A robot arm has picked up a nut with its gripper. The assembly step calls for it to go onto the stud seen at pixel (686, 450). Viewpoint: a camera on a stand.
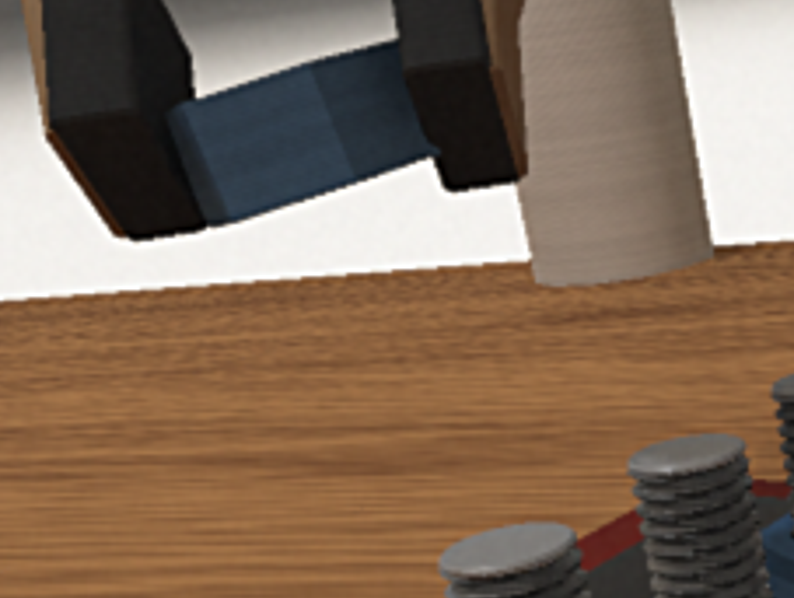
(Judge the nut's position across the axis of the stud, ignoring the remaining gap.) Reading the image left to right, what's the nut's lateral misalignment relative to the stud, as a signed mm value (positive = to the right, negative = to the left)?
-36 mm
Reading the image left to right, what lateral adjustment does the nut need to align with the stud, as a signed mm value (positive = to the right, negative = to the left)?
+36 mm
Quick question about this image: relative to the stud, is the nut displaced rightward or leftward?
It's displaced leftward.
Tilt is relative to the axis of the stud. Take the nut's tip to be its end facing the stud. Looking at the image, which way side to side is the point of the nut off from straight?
Right
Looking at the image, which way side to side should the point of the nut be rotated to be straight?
Left
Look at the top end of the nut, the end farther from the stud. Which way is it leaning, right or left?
Left
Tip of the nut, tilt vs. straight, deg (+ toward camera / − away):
2°
